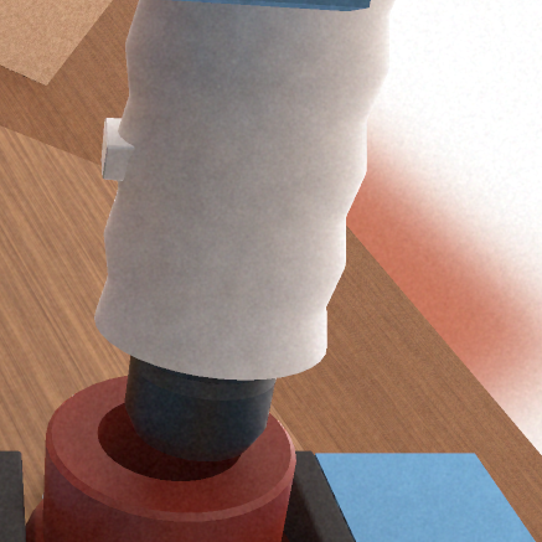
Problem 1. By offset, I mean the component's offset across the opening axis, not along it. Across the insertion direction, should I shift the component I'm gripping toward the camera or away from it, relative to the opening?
I should shift it away from the camera.
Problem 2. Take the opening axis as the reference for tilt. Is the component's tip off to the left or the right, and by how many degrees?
The left, 2°
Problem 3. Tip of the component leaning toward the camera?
Yes
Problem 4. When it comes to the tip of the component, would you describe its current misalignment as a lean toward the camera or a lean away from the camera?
Toward
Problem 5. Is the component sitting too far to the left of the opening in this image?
No
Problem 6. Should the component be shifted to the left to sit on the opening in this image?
Yes
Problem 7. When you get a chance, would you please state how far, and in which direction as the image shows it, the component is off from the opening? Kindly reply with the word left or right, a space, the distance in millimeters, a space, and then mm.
right 1 mm
